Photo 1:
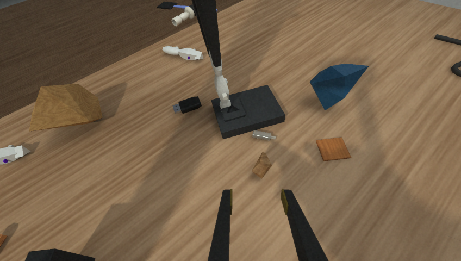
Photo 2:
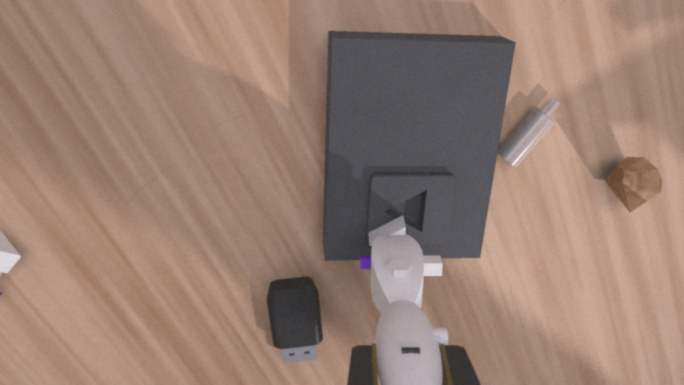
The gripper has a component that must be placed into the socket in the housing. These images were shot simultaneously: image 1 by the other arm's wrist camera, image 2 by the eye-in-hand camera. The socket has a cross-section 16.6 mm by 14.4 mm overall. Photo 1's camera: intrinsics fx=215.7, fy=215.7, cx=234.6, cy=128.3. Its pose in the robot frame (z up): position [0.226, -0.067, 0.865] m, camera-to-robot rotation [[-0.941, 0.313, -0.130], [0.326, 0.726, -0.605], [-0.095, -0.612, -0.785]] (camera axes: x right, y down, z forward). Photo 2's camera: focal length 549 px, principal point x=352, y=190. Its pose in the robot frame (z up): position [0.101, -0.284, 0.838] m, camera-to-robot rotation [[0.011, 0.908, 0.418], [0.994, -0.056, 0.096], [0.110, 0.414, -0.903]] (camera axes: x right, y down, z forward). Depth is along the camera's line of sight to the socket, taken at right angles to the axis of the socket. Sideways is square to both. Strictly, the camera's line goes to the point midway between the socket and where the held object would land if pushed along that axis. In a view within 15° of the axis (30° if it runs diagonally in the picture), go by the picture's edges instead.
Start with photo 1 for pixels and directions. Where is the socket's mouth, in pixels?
x=232, y=108
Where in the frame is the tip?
x=225, y=105
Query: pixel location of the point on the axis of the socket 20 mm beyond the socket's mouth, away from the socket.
x=230, y=97
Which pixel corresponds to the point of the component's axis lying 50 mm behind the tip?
x=217, y=69
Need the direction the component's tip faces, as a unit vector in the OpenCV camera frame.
[0.12, 0.69, 0.71]
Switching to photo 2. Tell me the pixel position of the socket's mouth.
x=411, y=211
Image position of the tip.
x=391, y=232
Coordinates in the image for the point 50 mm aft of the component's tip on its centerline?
x=403, y=323
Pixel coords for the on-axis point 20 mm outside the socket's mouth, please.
x=424, y=240
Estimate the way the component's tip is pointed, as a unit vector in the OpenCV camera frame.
[0.00, -0.41, 0.91]
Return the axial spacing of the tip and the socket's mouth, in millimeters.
1.9 mm
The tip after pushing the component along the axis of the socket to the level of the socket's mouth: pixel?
x=390, y=229
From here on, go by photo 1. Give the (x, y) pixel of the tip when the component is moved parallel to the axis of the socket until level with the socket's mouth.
x=225, y=106
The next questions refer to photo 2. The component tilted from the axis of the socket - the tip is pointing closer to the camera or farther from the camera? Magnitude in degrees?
Farther, 2.7°
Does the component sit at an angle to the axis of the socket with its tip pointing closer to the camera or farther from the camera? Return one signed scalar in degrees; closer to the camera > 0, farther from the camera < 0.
-2.7
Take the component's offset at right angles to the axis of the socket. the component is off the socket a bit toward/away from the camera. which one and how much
away, 3.4 mm
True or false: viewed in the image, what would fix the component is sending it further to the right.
True
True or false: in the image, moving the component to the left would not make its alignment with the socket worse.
False
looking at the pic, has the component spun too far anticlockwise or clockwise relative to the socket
anticlockwise
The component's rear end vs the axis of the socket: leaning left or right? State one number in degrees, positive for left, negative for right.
5.7
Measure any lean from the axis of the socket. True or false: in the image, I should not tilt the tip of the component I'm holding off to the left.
False
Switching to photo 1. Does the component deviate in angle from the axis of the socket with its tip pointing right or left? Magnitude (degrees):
Right, 0.8°
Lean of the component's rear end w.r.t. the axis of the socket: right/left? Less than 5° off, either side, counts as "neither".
neither
